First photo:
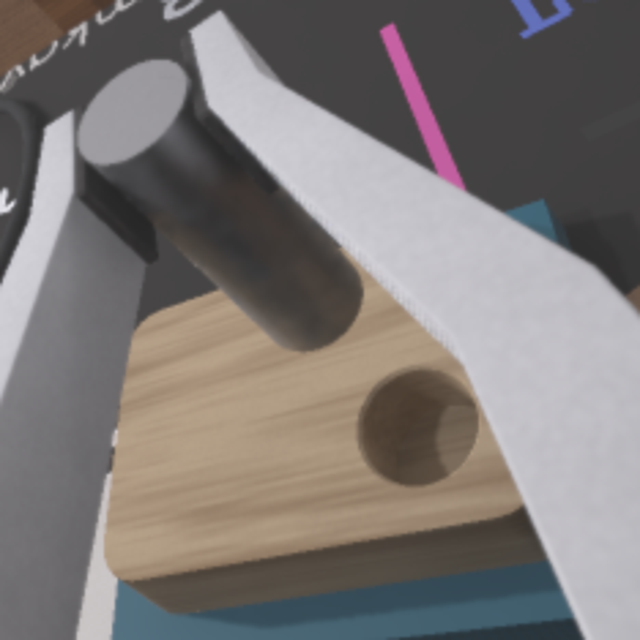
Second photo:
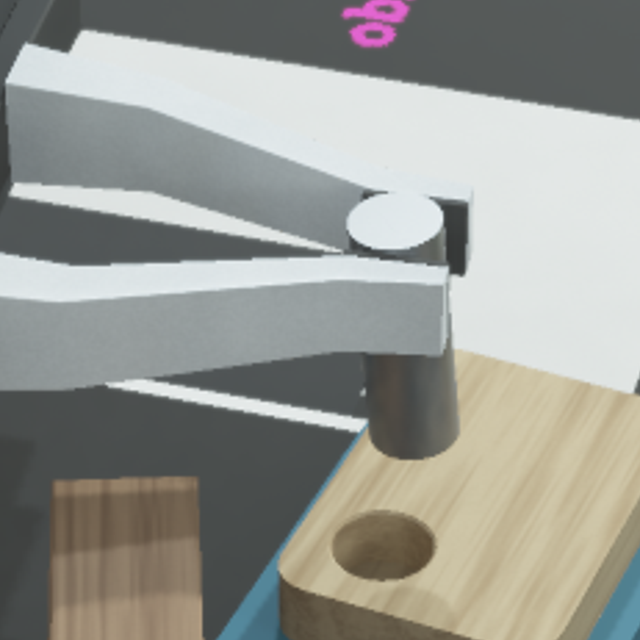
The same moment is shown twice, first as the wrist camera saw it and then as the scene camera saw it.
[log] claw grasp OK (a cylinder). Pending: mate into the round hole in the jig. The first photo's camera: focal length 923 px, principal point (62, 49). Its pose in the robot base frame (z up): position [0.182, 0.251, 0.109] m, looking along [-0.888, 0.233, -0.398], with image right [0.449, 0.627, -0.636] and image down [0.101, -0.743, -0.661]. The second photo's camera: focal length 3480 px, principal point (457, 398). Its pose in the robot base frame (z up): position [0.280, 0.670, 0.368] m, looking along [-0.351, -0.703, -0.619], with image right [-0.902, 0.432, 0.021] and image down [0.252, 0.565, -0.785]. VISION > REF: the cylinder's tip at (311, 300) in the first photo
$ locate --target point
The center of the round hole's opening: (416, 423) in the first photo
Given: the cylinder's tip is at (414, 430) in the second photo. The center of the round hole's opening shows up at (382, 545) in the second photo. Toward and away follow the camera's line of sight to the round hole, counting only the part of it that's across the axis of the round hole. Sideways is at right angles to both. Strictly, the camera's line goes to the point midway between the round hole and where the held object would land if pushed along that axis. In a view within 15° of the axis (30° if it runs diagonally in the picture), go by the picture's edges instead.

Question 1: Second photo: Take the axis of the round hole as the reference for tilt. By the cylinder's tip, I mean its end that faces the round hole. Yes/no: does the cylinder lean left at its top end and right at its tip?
yes
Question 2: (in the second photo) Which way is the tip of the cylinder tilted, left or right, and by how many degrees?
Right, 4.9 degrees
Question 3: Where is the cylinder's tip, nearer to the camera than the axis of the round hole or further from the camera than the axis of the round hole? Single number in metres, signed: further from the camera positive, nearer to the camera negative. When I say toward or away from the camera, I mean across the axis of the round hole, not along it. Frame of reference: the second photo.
-0.0004
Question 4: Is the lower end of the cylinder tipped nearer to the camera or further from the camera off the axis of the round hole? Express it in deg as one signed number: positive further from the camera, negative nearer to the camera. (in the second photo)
+1.2
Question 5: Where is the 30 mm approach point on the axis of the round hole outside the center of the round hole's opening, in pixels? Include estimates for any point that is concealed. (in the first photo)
(301, 305)
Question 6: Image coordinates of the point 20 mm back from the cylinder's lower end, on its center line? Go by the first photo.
(233, 218)
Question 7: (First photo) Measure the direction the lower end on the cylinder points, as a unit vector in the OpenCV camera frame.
[0.61, 0.64, 0.48]
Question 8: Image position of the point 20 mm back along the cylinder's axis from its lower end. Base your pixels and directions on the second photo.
(405, 333)
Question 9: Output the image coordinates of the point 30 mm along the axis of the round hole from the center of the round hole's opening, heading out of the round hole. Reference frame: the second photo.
(384, 403)
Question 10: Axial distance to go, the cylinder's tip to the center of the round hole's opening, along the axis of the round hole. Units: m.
0.0247 m
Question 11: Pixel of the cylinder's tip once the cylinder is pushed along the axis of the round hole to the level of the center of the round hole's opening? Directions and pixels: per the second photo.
(412, 547)
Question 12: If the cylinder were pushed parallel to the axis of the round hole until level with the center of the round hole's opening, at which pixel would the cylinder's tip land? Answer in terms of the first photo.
(401, 395)
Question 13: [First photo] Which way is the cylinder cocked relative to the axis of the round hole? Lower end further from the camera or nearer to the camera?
further
